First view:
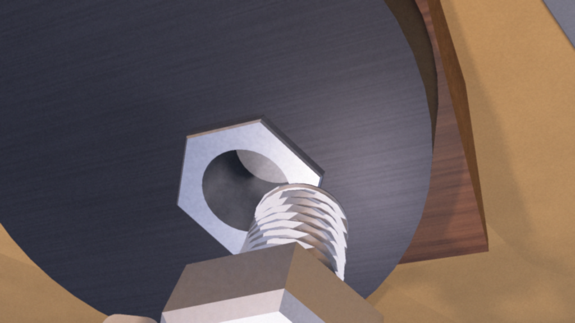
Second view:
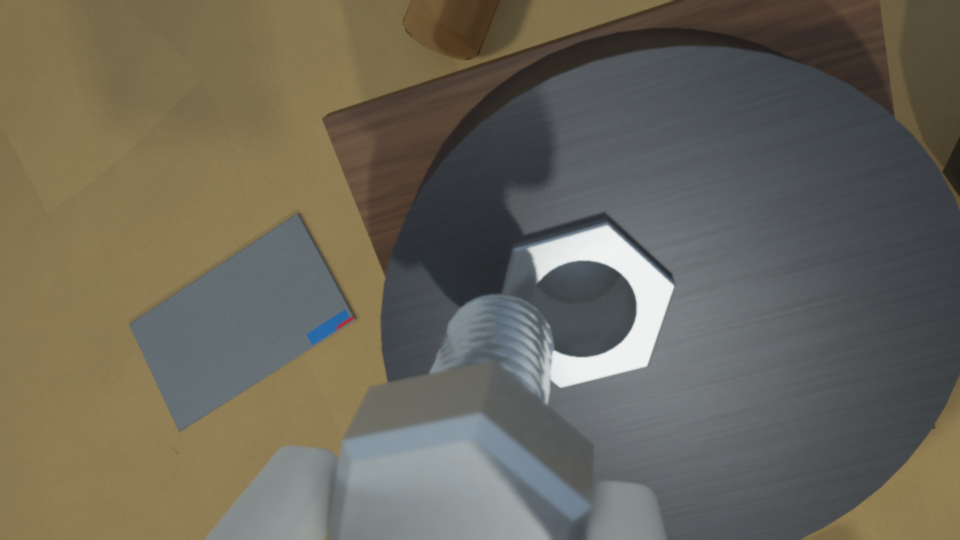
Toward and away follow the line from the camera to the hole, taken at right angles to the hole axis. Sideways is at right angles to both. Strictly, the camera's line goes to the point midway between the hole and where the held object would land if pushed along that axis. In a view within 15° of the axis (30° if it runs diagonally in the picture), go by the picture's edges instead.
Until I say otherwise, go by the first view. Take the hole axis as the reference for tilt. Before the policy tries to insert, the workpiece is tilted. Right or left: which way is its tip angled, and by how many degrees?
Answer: Left, 4 degrees
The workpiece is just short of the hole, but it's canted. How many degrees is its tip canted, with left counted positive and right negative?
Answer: +4°
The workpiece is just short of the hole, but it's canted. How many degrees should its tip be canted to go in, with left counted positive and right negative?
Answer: -4°
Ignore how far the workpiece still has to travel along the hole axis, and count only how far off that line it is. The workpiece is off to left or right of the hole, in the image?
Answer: Right
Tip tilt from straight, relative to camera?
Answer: 3° away from the camera.
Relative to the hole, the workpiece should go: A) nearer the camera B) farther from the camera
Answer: B
